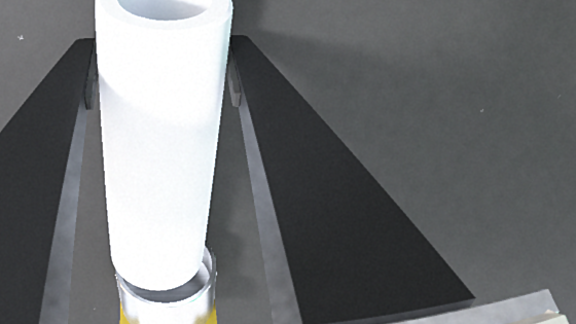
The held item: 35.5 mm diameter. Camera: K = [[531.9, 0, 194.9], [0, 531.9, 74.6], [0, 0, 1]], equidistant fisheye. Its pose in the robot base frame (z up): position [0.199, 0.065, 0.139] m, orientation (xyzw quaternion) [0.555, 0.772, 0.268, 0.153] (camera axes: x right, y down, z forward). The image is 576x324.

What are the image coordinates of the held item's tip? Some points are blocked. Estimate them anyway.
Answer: (157, 251)
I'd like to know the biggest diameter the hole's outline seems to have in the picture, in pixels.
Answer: 92 px
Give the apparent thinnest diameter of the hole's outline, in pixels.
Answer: 74 px
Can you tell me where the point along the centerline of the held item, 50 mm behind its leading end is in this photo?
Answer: (159, 161)
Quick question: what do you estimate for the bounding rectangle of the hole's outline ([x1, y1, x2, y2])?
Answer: [120, 228, 211, 303]
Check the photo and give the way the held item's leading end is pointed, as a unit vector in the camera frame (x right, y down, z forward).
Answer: [-0.06, 0.81, 0.58]
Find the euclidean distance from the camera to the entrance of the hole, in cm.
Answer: 21.3 cm
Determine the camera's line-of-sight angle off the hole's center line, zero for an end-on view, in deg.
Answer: 33.9°
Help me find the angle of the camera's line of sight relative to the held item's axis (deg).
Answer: 35.4°
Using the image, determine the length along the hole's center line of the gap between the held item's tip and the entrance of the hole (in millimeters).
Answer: 5.4 mm
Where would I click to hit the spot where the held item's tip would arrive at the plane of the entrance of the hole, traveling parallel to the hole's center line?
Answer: (157, 259)
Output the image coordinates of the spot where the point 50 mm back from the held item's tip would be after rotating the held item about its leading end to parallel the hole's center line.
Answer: (151, 161)
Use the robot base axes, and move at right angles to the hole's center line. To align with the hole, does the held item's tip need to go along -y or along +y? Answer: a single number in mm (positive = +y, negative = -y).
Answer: +2.9
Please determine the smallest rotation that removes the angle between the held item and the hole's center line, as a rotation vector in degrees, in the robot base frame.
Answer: [0, 0, 3]
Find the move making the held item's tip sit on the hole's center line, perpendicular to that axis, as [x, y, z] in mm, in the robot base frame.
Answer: [-1.0, 2.9, 2.4]
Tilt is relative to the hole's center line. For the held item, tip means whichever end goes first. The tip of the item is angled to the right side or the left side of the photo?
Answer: It is angled to the left side.
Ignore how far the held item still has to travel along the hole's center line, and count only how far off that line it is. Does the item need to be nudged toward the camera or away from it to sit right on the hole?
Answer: Toward it
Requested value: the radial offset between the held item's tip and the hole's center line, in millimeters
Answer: 3.9 mm
